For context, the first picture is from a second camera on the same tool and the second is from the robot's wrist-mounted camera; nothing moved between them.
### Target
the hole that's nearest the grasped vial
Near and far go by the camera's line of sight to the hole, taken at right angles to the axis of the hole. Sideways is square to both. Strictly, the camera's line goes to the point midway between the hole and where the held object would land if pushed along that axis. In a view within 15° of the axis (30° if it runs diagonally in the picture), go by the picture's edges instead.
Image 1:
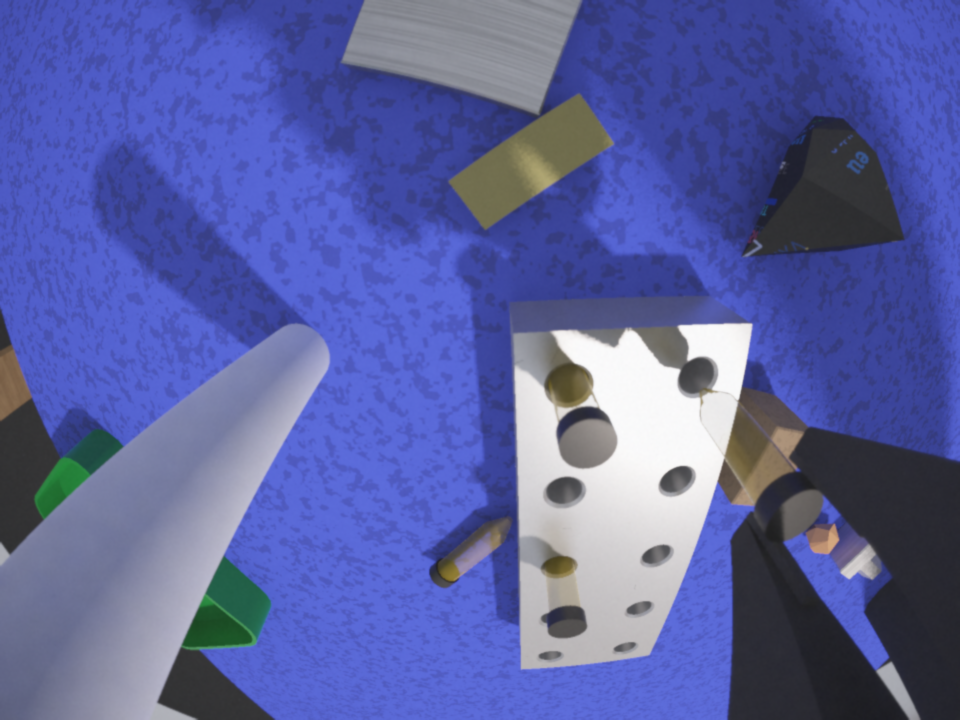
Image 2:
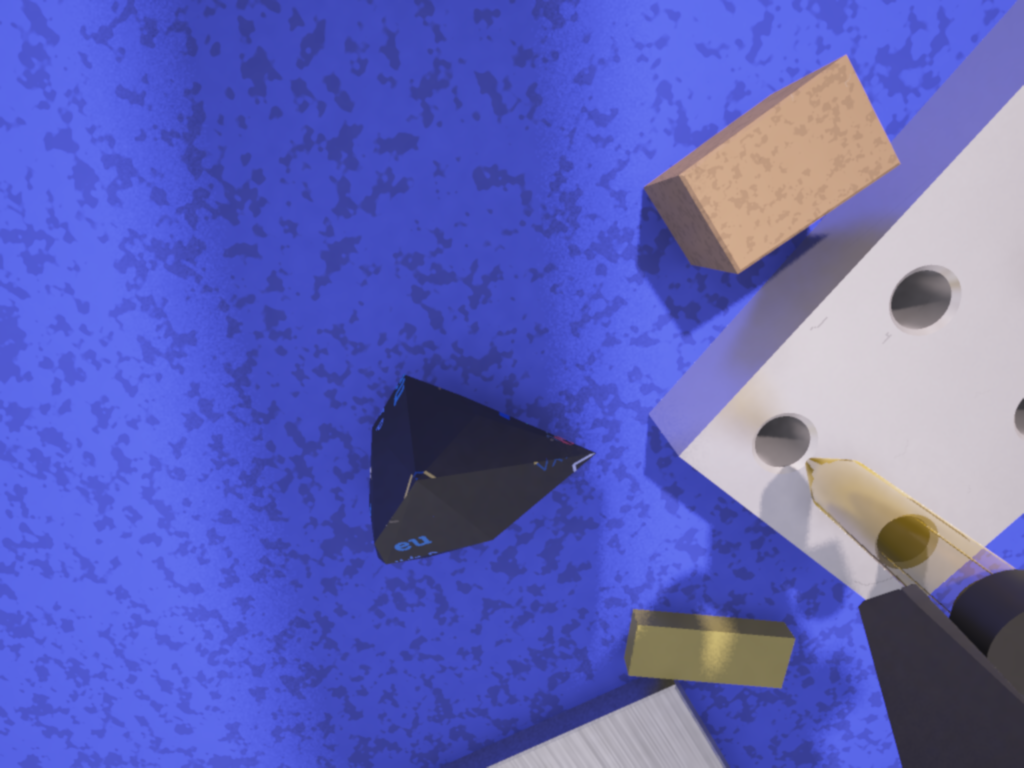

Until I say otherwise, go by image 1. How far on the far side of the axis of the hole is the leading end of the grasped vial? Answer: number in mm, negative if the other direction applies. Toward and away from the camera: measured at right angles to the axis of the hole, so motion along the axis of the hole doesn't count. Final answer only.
-1.1
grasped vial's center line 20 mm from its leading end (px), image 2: (881, 518)
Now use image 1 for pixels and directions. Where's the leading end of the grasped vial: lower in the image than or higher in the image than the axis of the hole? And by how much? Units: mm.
1.5 mm lower
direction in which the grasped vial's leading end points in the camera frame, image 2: [-0.01, -0.29, 0.96]
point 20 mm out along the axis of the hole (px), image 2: (841, 488)
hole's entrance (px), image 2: (784, 443)
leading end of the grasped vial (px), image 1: (703, 392)
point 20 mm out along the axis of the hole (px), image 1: (730, 415)
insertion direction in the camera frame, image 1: [0.02, -0.41, 0.91]
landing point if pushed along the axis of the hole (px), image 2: (792, 448)
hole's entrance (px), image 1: (698, 377)
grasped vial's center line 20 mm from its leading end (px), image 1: (737, 435)
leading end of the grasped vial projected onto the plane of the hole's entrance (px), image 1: (692, 379)
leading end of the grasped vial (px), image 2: (812, 463)
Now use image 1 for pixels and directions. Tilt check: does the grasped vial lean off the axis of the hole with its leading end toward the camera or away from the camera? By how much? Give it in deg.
1 deg away
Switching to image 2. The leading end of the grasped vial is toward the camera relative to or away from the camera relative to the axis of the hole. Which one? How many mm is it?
1.8 mm away
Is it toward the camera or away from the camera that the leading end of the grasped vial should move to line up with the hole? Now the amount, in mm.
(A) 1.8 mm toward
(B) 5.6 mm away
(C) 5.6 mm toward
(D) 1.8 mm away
A
